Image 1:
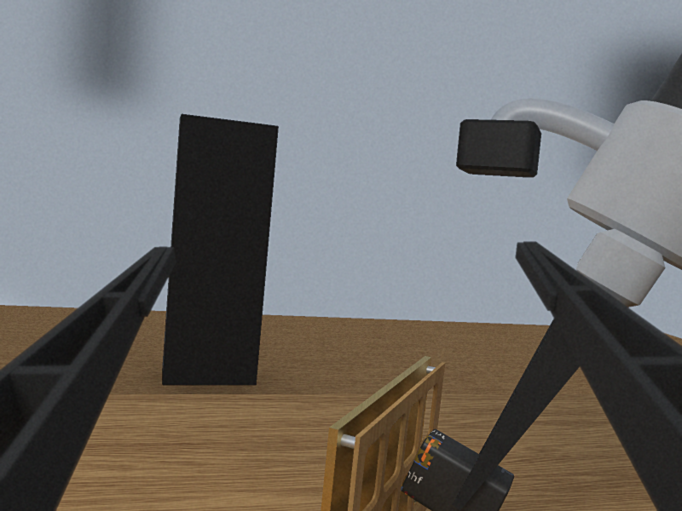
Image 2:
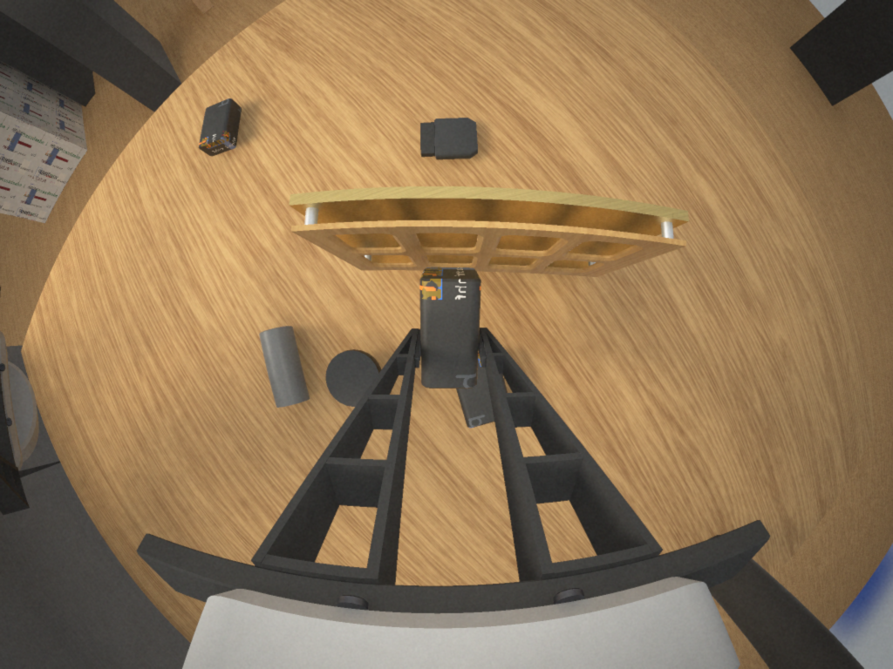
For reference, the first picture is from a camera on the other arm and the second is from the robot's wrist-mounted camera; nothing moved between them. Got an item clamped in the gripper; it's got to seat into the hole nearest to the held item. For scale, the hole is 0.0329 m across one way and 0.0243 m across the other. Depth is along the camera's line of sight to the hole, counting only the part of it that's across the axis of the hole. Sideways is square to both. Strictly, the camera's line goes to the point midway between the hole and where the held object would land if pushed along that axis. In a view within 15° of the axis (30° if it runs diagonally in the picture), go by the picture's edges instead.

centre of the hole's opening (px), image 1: [395, 452]
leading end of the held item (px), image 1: [417, 458]
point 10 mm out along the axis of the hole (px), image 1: [413, 456]
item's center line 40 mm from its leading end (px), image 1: [488, 501]
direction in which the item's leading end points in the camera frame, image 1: [-0.84, -0.42, 0.34]
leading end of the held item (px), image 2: [450, 272]
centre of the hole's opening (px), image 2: [447, 244]
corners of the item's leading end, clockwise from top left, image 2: [426, 267], [473, 267], [479, 279], [421, 278]
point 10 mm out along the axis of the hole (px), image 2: [446, 267]
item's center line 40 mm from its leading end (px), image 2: [449, 361]
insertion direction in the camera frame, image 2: [0.02, -1.00, -0.03]
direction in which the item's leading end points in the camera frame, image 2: [0.01, -0.94, -0.33]
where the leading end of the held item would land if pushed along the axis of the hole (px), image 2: [450, 245]
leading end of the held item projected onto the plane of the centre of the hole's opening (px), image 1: [395, 453]
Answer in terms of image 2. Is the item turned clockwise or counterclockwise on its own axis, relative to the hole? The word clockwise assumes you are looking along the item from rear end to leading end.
clockwise
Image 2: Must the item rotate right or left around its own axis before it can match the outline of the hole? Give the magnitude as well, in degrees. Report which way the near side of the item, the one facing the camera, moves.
left, 2 degrees
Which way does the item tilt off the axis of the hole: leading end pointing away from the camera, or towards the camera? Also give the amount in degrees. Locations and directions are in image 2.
towards, 18 degrees
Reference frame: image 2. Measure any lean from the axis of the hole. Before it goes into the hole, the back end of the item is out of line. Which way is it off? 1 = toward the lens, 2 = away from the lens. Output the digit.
2
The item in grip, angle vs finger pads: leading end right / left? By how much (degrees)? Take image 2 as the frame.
right, 1 degree
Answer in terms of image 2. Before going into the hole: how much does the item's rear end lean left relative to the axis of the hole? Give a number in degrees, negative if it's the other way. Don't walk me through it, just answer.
-1
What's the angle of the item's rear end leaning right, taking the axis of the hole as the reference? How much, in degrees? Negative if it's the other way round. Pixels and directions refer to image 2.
1
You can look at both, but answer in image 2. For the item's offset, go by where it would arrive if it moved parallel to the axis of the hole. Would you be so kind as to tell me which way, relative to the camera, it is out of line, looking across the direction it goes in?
Away from the camera
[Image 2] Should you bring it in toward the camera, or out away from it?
In toward the camera
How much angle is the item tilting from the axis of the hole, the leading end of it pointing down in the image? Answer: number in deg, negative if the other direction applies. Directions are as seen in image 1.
-16
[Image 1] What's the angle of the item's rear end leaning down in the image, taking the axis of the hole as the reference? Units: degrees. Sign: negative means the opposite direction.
16
